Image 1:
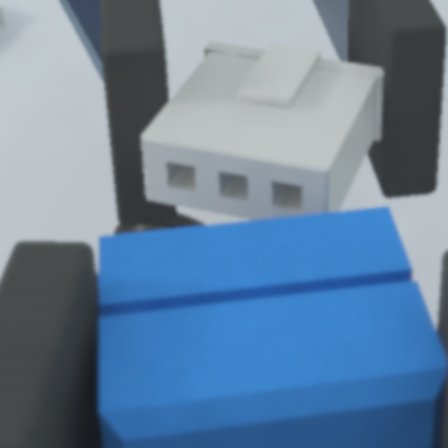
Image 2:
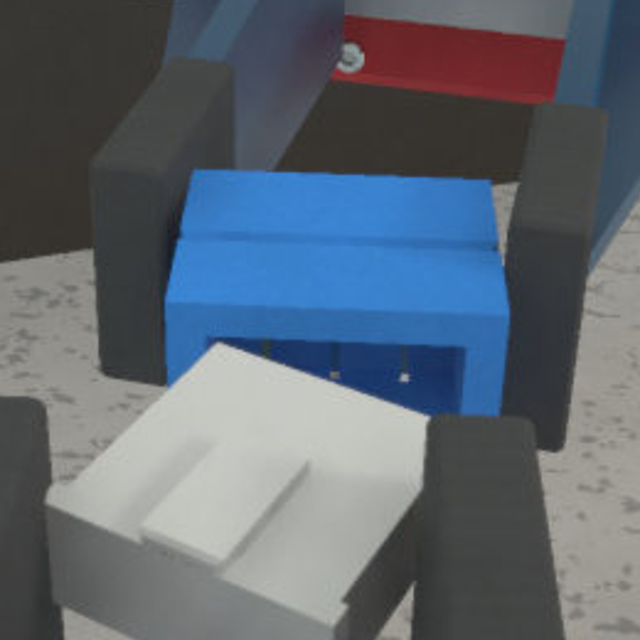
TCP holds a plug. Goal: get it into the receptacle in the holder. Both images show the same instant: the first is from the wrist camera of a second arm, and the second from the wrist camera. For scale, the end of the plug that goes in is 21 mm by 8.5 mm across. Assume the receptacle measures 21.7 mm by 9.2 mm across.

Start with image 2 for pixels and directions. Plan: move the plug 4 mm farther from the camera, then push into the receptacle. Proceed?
Not yet. Swing the plug's back end 27° right, pivoting on its leading end. Then make that move, and slide it straight in.

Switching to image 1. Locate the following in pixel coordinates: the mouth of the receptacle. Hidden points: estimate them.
(249, 284)

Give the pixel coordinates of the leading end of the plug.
(233, 186)

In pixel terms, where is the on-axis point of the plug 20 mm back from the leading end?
(291, 94)

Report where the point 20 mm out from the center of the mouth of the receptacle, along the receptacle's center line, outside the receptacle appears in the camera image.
(228, 171)

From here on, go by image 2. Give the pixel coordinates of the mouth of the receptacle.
(334, 385)

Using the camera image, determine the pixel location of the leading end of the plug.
(336, 426)

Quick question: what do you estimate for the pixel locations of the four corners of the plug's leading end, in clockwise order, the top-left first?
(219, 340), (466, 427), (458, 516), (220, 426)

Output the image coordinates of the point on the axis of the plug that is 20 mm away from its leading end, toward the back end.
(195, 592)

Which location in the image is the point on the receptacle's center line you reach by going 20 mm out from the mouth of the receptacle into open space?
(328, 555)

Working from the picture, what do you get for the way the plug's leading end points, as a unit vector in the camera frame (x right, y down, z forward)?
[0.48, -0.41, 0.78]

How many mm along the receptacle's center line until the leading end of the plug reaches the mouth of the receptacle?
11 mm

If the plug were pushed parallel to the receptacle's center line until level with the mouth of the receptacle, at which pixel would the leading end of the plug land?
(339, 343)

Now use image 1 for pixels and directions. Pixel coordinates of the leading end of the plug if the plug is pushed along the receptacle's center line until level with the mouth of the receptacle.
(244, 249)
